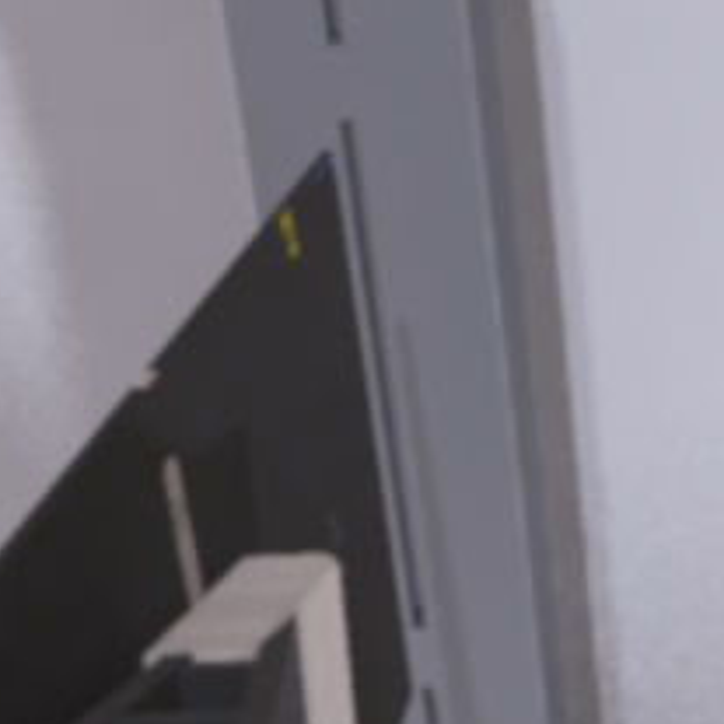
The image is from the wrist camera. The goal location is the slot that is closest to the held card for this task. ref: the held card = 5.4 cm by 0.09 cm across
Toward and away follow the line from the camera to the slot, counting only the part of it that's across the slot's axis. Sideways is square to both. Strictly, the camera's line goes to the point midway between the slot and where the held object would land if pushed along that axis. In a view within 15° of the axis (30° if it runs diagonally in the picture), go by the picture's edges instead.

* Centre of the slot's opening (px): [384, 392]
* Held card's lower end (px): [371, 439]
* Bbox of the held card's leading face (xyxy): [325, 166, 412, 680]
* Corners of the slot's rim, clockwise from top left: [340, 131], [354, 131], [424, 623], [411, 624]
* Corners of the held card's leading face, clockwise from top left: [325, 166], [335, 166], [412, 679], [402, 680]
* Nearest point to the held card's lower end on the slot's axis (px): [366, 452]
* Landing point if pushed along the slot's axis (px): [389, 380]
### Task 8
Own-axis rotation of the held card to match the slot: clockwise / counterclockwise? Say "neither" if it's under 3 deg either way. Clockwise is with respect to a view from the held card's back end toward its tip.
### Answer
neither
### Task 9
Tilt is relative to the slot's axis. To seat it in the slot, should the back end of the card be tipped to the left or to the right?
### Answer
right
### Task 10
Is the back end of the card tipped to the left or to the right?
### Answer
left
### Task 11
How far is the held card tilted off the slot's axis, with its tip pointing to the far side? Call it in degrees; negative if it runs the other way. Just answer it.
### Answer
-2
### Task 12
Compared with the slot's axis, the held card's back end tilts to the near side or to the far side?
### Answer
Far side
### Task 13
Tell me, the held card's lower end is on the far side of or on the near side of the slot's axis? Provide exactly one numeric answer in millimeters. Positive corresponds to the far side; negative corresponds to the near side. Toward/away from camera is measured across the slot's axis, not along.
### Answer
-1.4
